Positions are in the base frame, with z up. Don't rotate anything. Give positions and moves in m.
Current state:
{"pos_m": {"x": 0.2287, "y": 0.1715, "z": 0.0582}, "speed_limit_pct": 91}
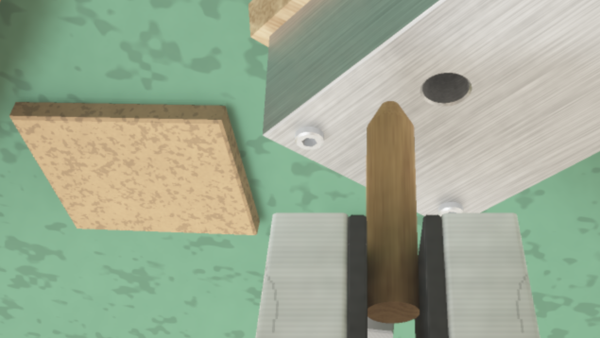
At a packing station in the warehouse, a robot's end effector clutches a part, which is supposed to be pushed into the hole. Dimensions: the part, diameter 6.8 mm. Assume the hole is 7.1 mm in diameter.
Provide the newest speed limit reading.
91%

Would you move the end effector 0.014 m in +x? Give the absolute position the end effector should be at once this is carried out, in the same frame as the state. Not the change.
{"x": 0.2427, "y": 0.1715, "z": 0.0582}
